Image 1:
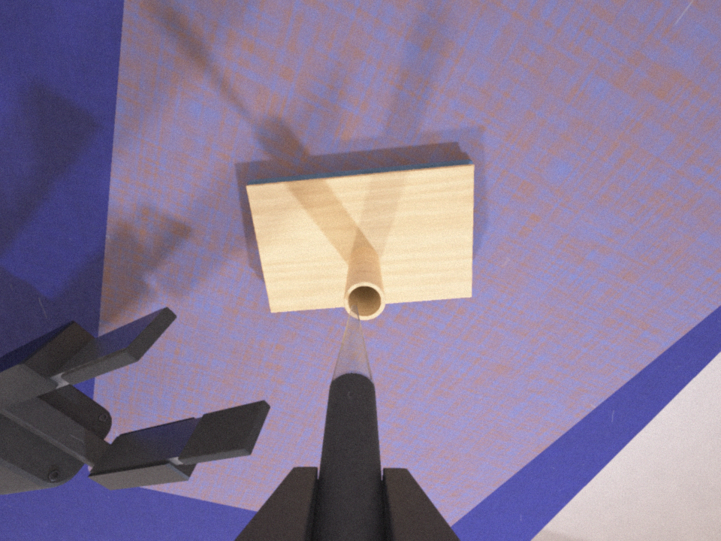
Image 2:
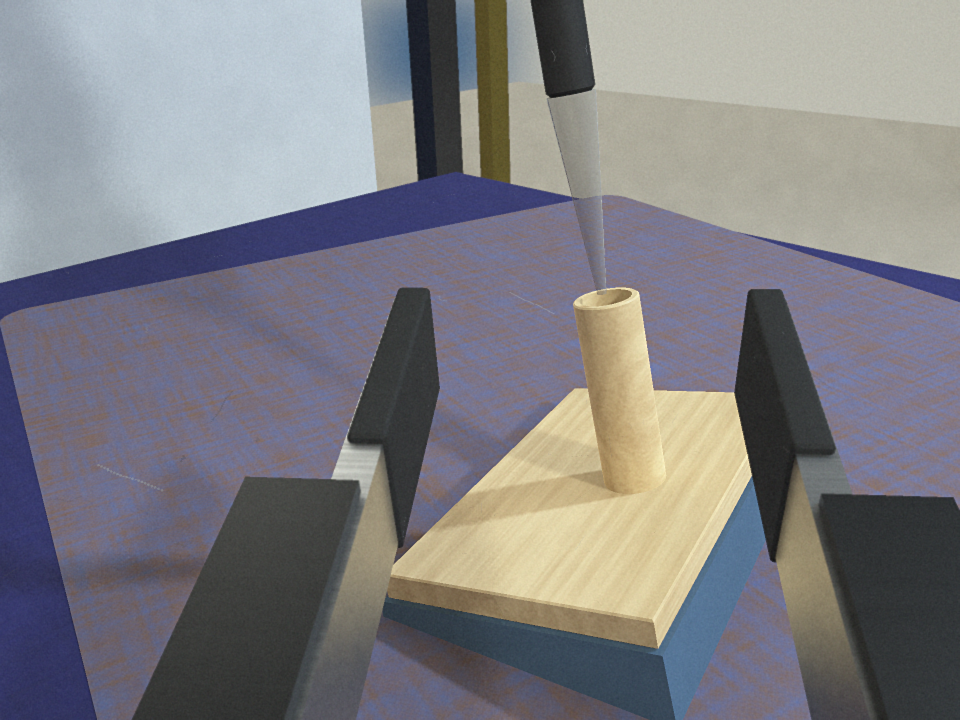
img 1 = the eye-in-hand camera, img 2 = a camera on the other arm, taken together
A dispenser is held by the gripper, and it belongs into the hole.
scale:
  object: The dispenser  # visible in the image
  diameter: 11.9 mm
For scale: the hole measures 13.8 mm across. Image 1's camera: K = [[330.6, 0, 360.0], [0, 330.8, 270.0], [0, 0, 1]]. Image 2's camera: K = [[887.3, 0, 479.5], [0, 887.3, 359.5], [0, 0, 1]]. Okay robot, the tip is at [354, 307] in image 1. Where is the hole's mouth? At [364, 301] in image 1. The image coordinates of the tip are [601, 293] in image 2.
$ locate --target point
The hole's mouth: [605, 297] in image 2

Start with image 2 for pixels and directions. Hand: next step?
Move the dispenser 0.8 mm right and 4.4 mm away from the camera. Then guide it straight in.
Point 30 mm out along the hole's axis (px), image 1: [364, 339]
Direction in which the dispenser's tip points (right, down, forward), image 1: [-0.01, -0.33, 0.95]
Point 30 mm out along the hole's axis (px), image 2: [587, 183]
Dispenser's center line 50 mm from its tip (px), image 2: [571, 93]
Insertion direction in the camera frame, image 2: [0.20, 0.92, 0.32]
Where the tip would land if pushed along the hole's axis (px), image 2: [603, 302]
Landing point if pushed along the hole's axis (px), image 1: [354, 304]
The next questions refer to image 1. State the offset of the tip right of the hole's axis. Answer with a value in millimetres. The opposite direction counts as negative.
-4.1
